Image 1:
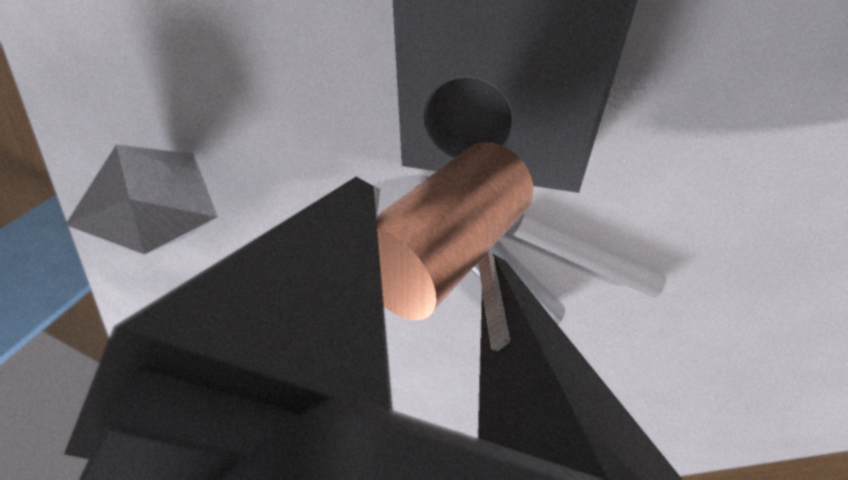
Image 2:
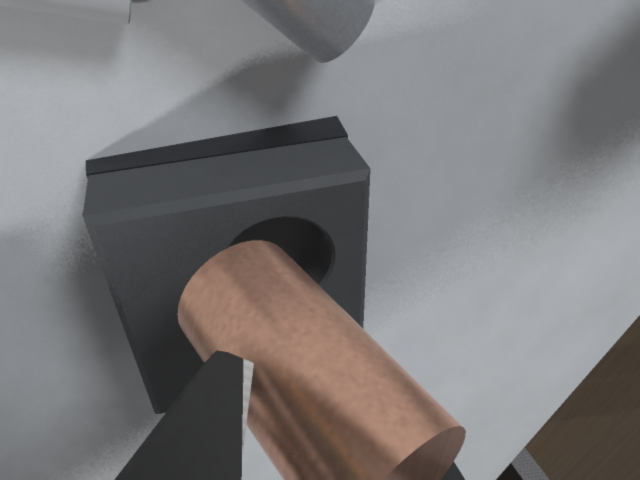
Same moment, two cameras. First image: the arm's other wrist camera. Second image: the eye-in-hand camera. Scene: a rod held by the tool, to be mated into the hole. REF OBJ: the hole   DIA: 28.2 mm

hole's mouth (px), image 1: (467, 121)
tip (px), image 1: (493, 183)
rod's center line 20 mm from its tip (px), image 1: (458, 214)
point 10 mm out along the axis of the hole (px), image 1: (461, 137)
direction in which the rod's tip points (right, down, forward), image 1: [0.59, -0.52, 0.63]
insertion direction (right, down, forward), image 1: [0.27, -0.67, 0.69]
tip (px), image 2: (237, 293)
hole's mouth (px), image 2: (279, 266)
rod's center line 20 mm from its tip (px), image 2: (291, 358)
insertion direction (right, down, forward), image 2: [-0.28, -0.57, 0.77]
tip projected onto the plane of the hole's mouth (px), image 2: (225, 244)
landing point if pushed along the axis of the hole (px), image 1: (501, 152)
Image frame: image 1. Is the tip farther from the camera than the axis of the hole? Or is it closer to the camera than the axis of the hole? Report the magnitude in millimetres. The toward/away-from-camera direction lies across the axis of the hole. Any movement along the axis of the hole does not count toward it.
7.1 mm farther
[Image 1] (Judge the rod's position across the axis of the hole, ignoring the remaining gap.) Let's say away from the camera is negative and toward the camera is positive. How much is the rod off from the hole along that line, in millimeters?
-7.1 mm
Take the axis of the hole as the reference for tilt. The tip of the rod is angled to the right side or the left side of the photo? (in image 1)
It is angled to the right side.
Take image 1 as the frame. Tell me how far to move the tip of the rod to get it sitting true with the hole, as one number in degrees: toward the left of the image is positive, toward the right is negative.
21°
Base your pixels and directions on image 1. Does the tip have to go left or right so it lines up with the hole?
left
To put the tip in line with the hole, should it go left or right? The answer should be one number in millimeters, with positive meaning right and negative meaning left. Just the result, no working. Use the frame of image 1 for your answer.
-13.8
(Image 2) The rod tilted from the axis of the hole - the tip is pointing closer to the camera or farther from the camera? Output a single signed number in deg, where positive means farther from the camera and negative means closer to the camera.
-7
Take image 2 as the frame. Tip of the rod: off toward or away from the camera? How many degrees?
Toward, 7°
